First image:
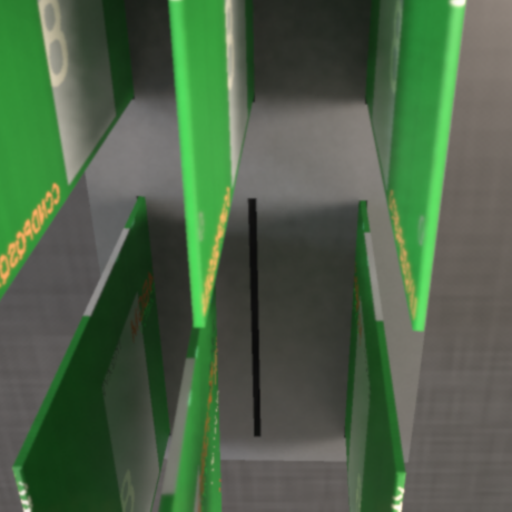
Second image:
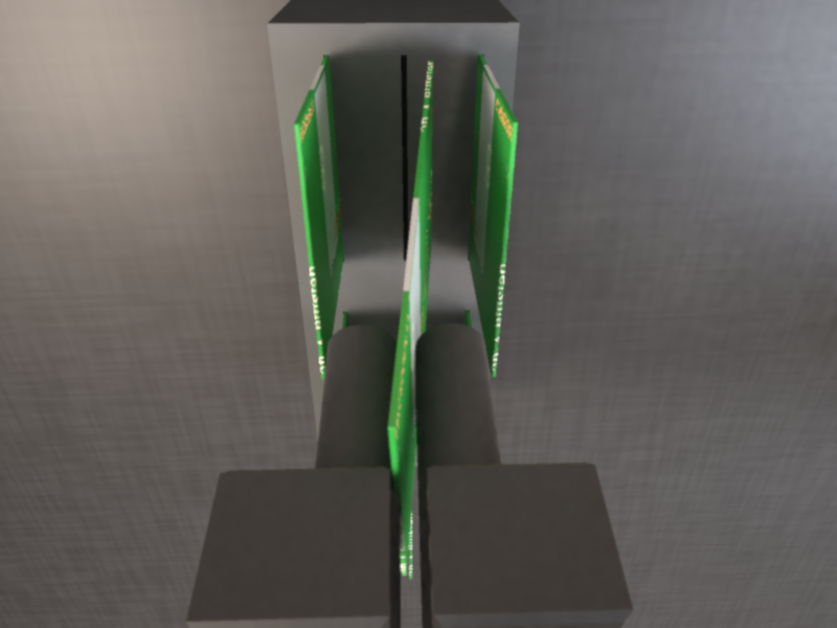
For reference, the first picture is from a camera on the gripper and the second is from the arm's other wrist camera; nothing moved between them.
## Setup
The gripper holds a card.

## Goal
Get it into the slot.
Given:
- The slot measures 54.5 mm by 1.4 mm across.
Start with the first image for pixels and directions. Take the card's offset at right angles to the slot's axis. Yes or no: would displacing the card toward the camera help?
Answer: Yes

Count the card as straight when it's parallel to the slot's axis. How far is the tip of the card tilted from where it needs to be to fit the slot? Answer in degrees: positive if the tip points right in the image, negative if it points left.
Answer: -3°

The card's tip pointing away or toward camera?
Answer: away

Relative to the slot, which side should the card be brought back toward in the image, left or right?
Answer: Right

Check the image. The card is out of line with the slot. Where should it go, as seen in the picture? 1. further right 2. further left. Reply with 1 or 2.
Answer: 1
